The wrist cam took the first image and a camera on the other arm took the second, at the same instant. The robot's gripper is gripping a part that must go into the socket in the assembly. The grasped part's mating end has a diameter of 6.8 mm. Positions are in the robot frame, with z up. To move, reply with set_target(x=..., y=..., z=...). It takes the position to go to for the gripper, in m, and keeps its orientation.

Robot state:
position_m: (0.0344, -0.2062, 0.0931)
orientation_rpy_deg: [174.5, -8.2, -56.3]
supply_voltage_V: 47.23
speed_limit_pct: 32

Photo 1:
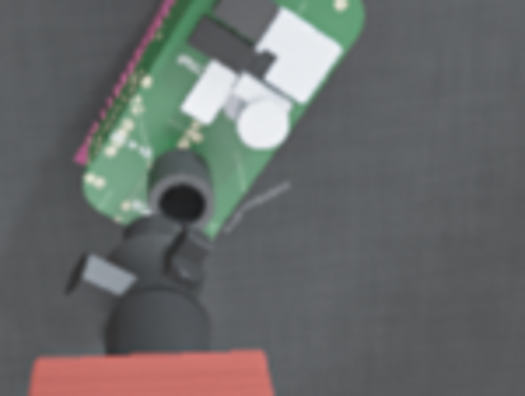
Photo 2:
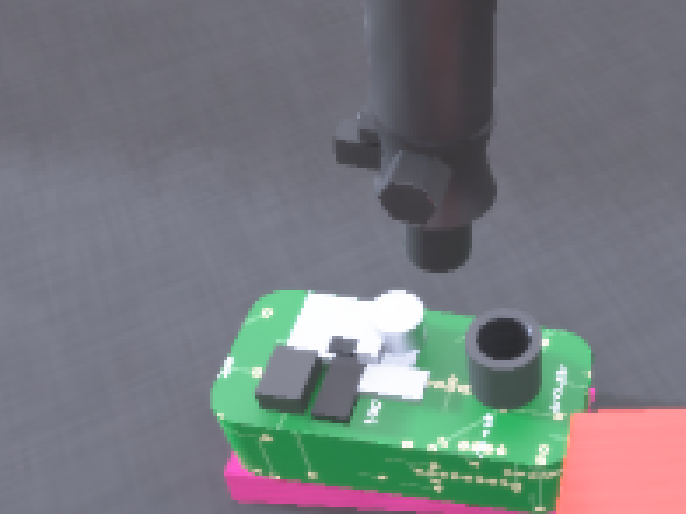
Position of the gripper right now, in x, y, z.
(0.0344, -0.2062, 0.0931)
